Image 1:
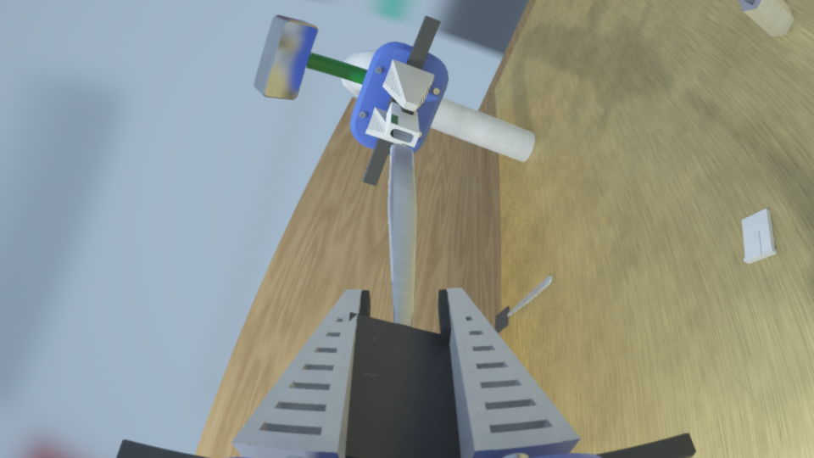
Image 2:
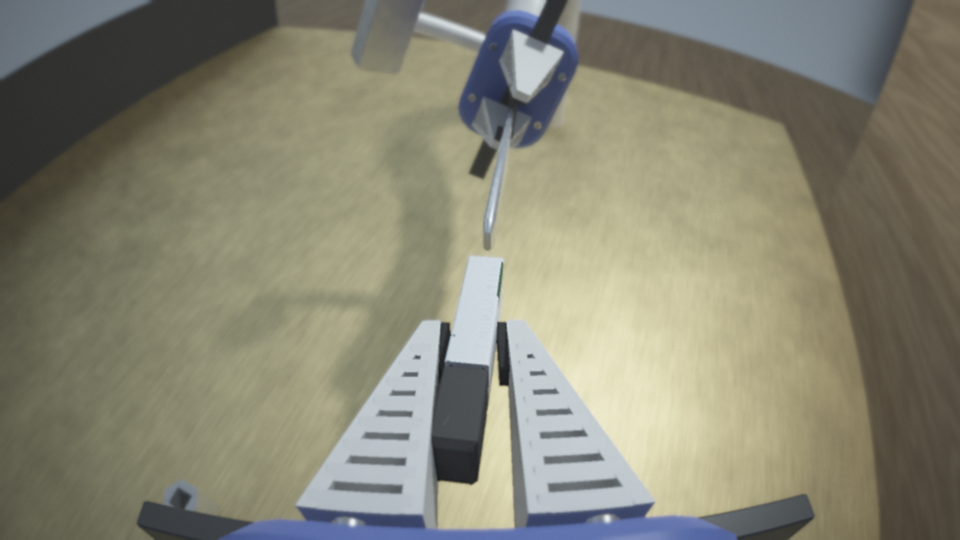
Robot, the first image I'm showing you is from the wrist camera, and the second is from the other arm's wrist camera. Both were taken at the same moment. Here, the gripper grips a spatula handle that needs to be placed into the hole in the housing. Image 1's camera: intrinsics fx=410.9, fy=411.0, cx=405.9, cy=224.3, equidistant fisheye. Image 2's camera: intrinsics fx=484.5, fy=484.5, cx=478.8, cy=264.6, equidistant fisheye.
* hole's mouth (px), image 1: x=402, y=135
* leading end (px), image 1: x=402, y=146
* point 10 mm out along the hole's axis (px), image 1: x=402, y=143
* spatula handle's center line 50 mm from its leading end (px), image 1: x=402, y=200
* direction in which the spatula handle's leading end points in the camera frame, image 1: [-0.01, -0.58, 0.81]
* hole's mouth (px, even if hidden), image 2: x=485, y=282
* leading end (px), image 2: x=487, y=241
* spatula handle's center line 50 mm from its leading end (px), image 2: x=501, y=167
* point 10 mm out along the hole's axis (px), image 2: x=489, y=259
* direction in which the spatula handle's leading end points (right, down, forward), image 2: [-0.12, 0.61, -0.78]
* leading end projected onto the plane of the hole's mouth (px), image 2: x=480, y=279
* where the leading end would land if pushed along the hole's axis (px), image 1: x=401, y=132

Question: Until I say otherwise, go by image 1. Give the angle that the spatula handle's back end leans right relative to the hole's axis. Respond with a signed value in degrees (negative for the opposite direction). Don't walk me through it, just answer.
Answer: 0

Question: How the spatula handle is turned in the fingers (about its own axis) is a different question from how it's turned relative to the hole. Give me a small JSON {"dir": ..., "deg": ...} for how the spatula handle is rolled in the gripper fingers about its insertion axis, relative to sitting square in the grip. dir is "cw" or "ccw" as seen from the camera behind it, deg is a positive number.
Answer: {"dir": "cw", "deg": 21}

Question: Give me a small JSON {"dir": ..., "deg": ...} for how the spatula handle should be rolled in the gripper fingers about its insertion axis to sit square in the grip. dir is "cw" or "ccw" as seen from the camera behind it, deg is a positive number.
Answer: {"dir": "ccw", "deg": 21}

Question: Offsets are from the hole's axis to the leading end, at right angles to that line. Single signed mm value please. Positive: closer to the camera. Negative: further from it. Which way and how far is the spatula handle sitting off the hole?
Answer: 2
